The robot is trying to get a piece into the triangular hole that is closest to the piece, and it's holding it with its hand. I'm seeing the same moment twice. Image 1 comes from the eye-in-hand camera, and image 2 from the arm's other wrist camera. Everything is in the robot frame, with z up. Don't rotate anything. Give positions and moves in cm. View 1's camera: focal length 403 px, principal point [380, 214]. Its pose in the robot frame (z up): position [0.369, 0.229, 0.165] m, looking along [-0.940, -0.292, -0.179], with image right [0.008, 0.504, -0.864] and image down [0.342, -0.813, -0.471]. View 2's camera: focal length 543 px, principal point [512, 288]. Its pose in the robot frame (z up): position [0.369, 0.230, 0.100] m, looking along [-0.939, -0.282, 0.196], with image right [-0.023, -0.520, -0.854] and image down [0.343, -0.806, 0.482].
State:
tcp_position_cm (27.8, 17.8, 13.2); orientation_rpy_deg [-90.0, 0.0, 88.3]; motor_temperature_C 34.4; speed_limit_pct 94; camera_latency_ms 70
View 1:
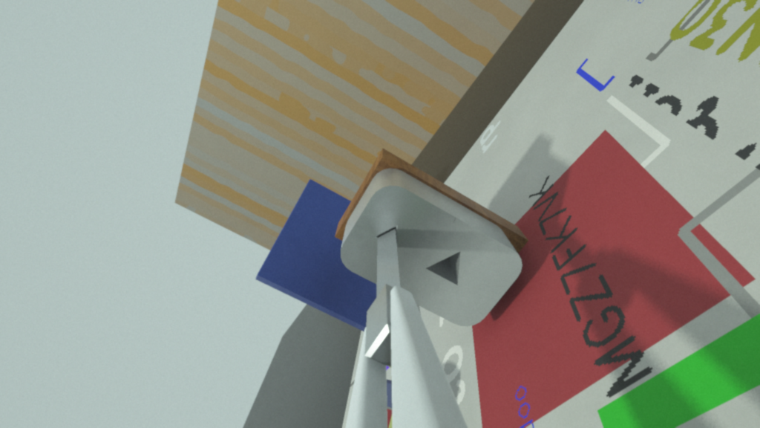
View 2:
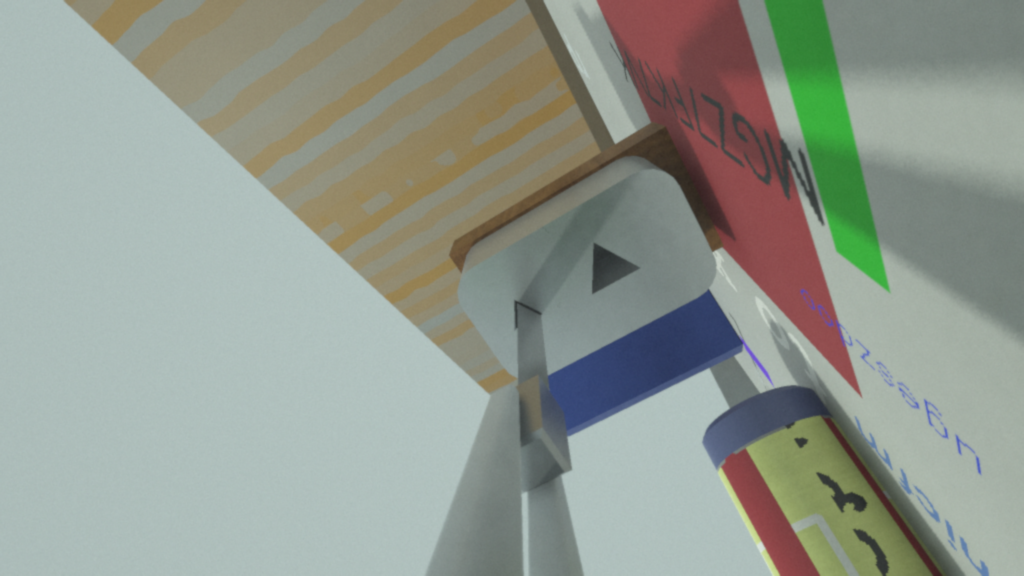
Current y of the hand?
17.8
